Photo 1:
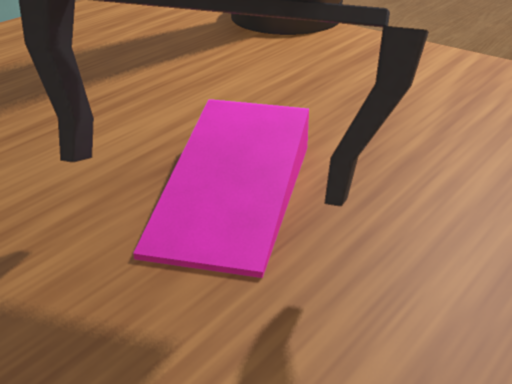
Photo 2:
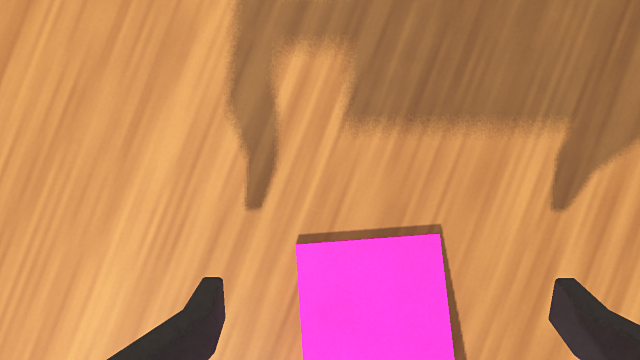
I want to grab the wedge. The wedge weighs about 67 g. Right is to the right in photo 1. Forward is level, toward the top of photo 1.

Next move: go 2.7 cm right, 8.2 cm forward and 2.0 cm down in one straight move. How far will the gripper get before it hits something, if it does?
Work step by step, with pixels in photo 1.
Path of the gripper's tip: (199, 178) to (265, 130)
Height above the table: 3.1 cm to 1.1 cm
Nothing is in the way.
Answer: All the way
